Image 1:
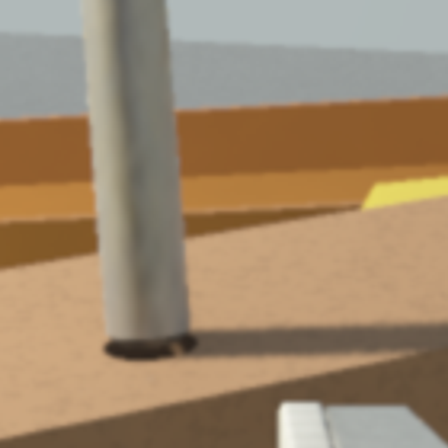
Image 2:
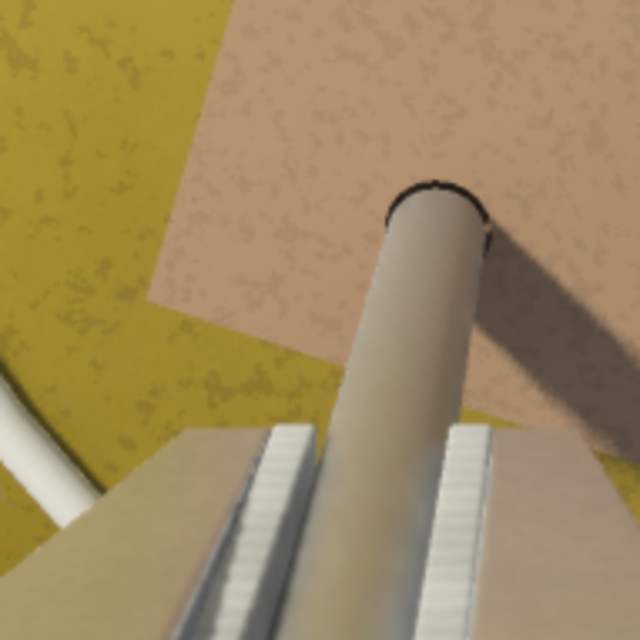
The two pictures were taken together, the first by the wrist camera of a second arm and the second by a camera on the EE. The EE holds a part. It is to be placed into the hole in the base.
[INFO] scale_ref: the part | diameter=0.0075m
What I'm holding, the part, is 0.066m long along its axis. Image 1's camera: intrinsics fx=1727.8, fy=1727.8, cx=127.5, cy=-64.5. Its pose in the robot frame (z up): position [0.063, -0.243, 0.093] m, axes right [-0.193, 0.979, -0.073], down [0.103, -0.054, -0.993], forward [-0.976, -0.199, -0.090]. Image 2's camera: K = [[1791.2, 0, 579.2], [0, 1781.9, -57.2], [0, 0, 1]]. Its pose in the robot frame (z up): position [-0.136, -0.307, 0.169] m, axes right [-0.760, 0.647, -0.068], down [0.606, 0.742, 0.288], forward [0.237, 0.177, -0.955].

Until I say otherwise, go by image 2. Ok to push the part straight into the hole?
No. Swing the part's back end 2° left and 6° to the far side, pivoting on its leading end. Then guide it straight in.
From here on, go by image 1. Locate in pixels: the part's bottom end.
(149, 340)
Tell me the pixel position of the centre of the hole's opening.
(150, 345)
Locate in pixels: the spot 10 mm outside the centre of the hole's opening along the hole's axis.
(142, 233)
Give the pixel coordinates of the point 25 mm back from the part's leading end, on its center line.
(128, 55)
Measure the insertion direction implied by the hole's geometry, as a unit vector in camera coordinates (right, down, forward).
[0.07, 0.99, 0.09]
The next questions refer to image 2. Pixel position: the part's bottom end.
(437, 230)
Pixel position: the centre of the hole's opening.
(438, 230)
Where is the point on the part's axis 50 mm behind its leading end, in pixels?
(358, 591)
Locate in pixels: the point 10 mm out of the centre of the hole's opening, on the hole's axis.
(418, 290)
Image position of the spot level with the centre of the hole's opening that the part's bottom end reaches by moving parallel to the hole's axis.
(438, 228)
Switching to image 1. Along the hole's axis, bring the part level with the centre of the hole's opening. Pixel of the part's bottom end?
(149, 345)
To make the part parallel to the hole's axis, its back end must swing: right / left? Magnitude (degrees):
0°
